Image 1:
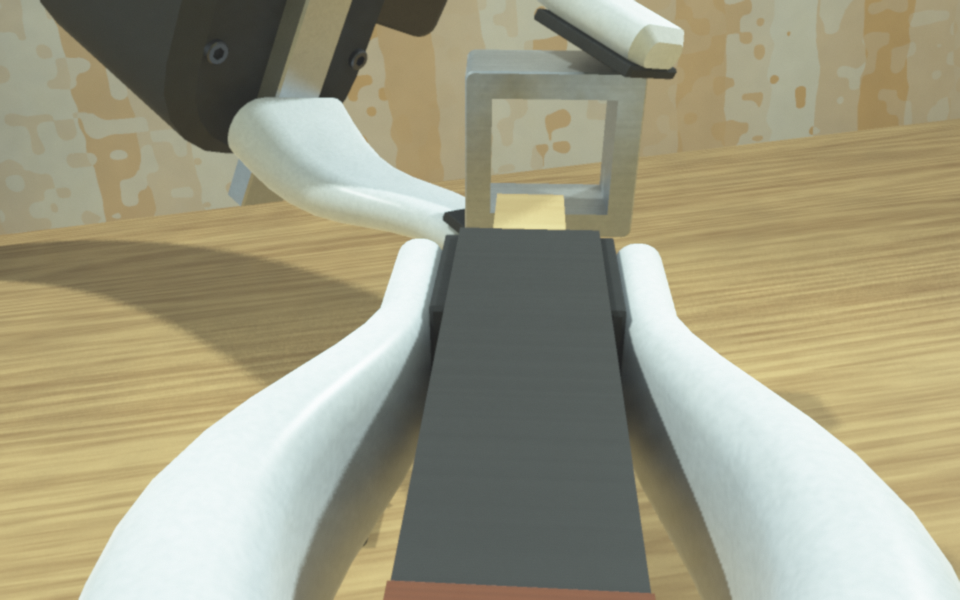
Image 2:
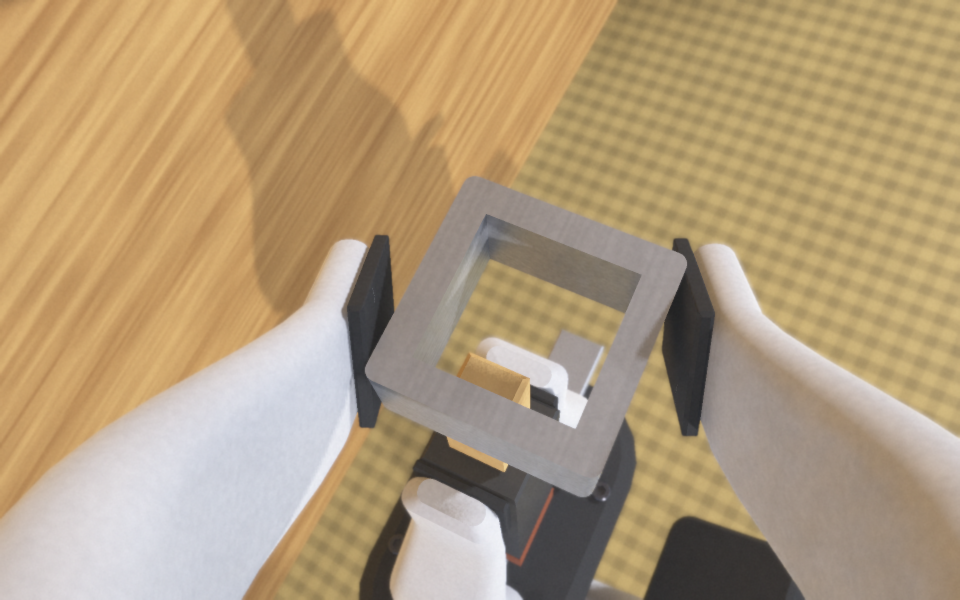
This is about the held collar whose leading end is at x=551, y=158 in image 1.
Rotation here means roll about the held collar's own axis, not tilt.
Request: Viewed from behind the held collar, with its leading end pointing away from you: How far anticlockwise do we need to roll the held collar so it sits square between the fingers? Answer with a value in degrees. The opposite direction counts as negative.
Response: 23
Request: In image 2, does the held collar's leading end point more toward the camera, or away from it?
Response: Away
